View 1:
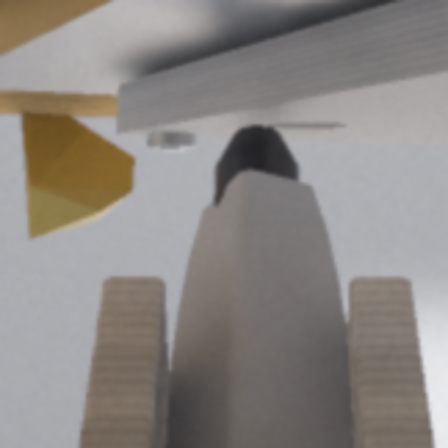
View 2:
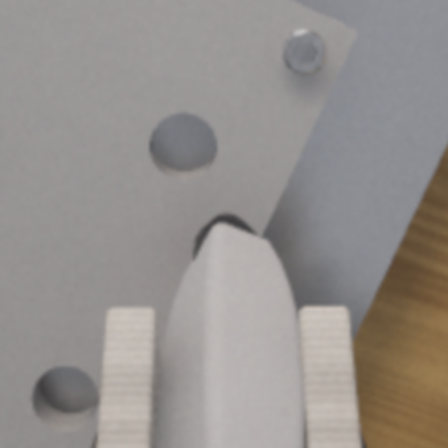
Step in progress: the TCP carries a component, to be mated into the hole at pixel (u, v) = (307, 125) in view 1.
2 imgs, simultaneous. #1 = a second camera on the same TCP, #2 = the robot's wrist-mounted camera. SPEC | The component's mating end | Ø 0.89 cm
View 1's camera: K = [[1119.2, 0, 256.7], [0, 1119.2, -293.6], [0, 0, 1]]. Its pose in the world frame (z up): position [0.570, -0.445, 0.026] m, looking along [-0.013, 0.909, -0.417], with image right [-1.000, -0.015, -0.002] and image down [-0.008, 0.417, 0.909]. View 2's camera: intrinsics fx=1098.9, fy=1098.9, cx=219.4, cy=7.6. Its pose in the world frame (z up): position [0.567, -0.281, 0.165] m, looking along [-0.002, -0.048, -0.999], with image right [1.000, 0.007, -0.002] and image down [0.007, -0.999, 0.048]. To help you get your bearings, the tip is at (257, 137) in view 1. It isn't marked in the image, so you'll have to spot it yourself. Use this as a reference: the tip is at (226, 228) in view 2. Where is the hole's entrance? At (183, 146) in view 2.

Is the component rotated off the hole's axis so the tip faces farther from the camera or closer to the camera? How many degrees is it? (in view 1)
farther, 25°
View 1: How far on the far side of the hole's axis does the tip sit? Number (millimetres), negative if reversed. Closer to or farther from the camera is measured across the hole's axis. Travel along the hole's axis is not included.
-11.0
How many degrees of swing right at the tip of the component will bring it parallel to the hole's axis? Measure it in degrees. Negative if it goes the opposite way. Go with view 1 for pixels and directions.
1
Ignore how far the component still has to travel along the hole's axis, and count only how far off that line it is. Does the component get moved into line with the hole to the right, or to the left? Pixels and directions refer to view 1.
right
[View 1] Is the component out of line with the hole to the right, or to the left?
left
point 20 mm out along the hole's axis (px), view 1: (311, 323)
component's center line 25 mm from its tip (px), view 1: (257, 404)
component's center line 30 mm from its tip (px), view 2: (228, 402)
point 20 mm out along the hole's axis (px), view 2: (177, 176)
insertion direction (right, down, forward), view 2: [0.00, -0.05, 1.00]
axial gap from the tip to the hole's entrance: 2.0 mm
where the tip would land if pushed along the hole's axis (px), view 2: (226, 225)
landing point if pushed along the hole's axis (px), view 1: (257, 117)
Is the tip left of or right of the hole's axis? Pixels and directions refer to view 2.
right
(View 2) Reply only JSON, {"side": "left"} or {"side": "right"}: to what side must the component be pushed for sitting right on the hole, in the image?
{"side": "left"}
